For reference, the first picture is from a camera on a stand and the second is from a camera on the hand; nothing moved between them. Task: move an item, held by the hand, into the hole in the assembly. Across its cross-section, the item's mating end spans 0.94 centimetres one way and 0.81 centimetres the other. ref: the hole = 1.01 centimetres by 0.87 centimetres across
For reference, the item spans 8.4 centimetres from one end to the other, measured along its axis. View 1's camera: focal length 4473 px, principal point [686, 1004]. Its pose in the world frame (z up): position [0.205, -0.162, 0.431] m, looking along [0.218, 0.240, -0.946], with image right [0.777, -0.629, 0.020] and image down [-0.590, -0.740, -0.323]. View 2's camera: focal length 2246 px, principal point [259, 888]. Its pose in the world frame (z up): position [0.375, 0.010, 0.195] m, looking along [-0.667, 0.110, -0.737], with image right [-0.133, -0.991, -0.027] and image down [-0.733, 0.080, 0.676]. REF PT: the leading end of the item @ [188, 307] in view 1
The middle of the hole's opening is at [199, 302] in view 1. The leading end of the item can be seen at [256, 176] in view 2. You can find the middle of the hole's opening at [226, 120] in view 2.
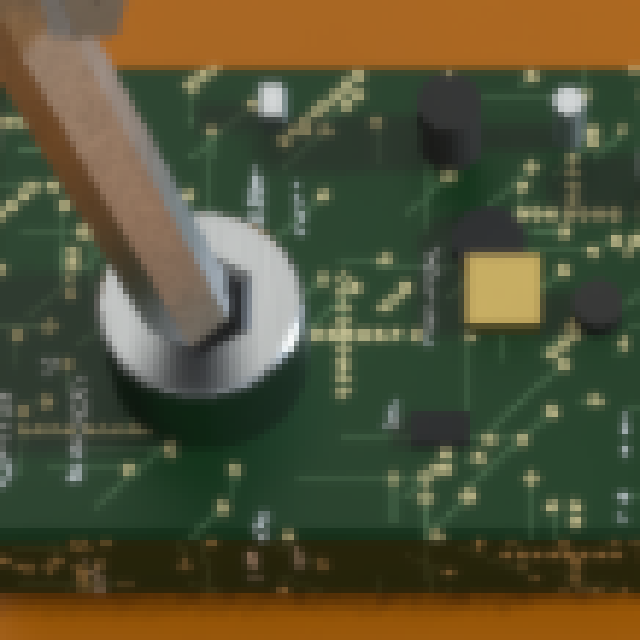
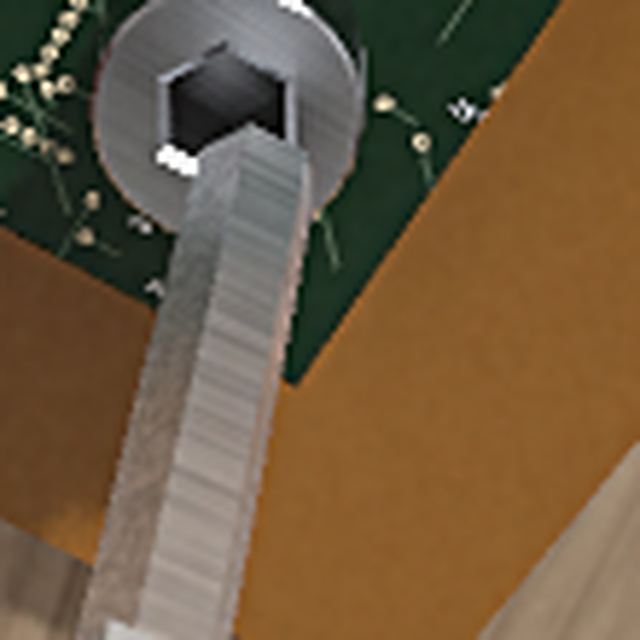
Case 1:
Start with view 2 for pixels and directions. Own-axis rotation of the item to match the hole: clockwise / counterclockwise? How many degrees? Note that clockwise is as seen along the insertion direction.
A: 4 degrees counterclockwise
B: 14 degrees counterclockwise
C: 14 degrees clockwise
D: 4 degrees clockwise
D

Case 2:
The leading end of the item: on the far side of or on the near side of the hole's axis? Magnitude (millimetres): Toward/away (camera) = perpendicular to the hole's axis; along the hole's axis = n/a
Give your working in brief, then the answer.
View 2: leading end at [256, 176], hole at [226, 120]
View 1: leading end at [188, 307], hole at [199, 302]
Let g be the gap along the axis, d the offset away from view 2's camera, and s the offset to the right in view 2
s ≈ 2.5 mm
In view 2 it looks 3.6 mm out along the axis: 0.4 g + 0.92 d - 0.02 s = 3.6
In view 1 it looks -0.3 mm out along the axis: 0.47 g - 0.24 d - 0.85 s = -0.3
Solving: g = 4.8 mm, d = 1.9 mm
Final answer: Far side, 1.9 mm

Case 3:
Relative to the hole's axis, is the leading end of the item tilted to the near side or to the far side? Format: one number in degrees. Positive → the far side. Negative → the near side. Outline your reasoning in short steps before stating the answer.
If it were straight, the item would be seen about 25° from end-on
It's seen about 34° from end-on
Its back end leans 34 - 25 = 9° to the far side, so its leading end points to the near side
Final answer: -9
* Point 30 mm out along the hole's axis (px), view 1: [172, 149]
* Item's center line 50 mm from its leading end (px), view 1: [36, 37]
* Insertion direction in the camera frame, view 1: [-0.02, 0.32, 0.95]
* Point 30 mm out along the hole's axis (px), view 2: [209, 317]
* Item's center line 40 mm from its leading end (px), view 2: [174, 546]
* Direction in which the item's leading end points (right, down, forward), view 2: [0.13, -0.77, 0.62]
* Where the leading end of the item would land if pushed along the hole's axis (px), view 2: [258, 147]
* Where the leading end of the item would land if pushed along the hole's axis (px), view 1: [193, 330]

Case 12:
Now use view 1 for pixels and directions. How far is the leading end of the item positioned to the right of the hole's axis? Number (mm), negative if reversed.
-1.1
